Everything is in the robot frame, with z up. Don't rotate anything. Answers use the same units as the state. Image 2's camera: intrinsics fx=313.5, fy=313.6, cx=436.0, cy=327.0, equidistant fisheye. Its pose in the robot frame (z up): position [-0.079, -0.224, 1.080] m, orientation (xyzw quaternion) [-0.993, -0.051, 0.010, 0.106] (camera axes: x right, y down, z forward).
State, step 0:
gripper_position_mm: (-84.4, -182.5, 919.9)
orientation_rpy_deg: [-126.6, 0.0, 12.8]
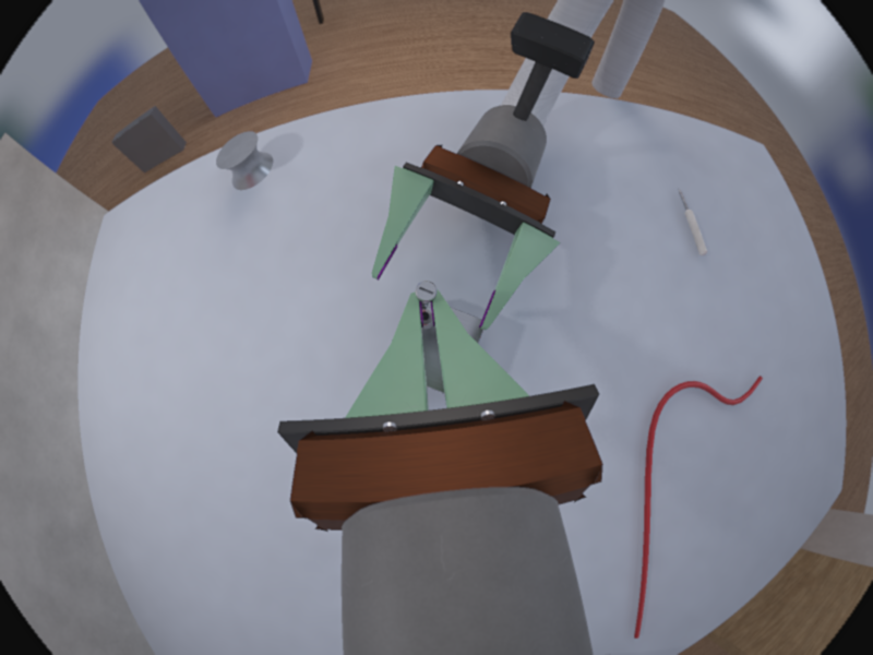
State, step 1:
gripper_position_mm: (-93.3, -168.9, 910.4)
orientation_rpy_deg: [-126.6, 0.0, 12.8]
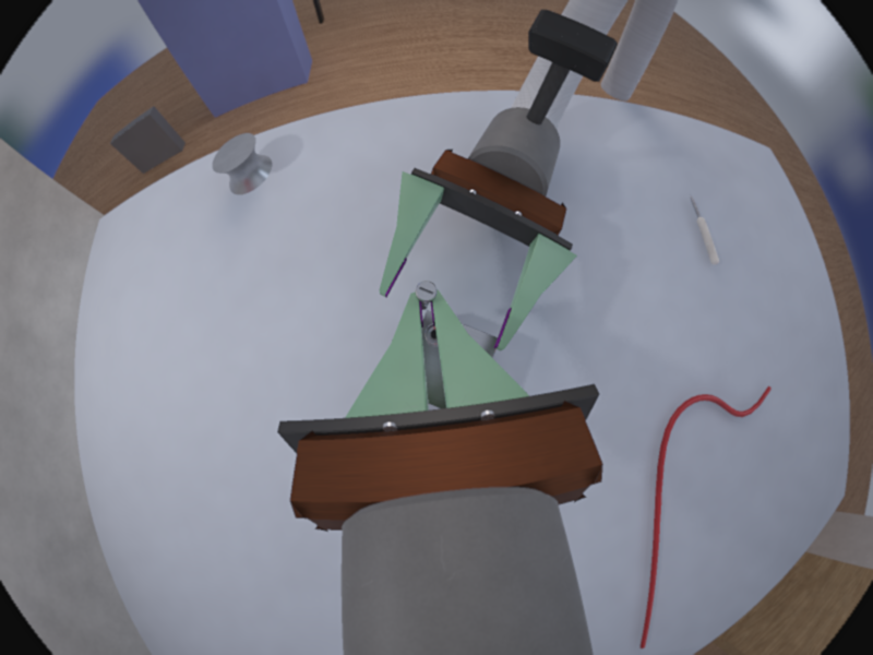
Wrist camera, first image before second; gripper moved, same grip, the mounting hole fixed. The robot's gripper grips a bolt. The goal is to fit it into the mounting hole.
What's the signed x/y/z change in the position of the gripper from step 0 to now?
(-8.9, 13.6, -9.5)

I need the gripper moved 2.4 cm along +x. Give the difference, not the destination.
(24.0, 0.0, 0.0)
